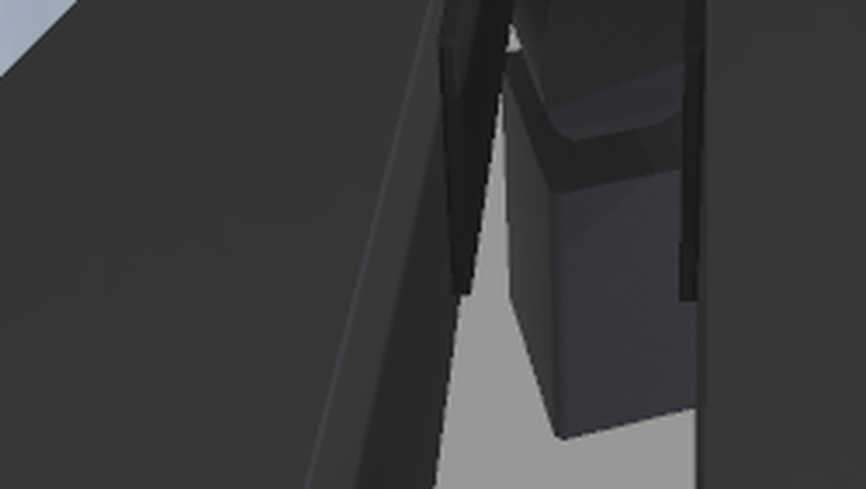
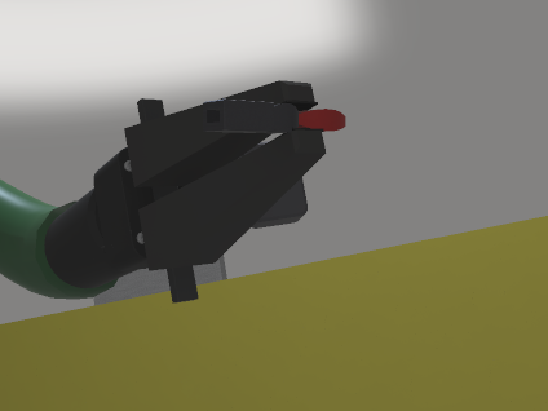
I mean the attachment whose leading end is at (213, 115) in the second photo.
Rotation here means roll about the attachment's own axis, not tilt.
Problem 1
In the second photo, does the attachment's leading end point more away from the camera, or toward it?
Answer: toward
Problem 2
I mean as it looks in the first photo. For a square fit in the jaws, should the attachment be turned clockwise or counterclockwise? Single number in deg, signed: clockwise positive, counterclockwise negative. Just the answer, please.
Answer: 18.7
